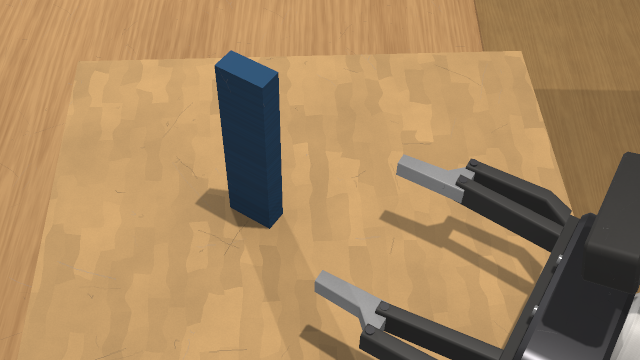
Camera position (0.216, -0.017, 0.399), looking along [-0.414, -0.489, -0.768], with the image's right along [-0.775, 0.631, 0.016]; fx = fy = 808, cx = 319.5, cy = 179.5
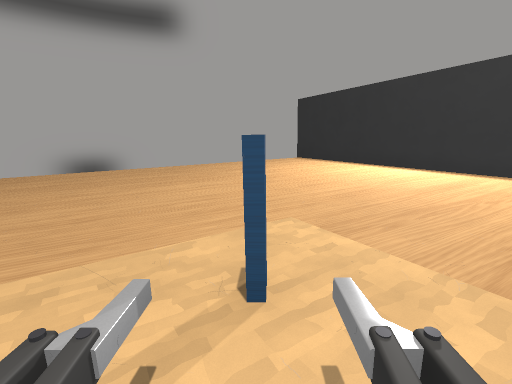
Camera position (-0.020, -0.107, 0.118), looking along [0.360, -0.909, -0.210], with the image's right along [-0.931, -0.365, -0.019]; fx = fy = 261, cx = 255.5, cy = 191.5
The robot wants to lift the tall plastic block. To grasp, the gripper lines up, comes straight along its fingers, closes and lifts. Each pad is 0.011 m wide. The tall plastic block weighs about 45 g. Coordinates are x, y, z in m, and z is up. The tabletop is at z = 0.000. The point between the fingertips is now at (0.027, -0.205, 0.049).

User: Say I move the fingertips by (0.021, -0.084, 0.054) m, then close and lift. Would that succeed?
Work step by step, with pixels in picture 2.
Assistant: Open fingertips: (202, 157) and (316, 155)
Their height above the table: 0.103 m
Way in: clear.
The fingers overlap it by 0.027 m from their tips.
Width at the pads: 0.014 m
Once gripped, the pads press on it head-on.
Weight: about 45 g
Center of mass: (256, 217)
The pads can hold that.
Answer: Yes.

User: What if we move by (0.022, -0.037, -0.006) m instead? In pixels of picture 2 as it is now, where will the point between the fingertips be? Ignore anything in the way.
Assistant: (233, 259)

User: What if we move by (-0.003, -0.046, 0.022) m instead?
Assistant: (277, 215)
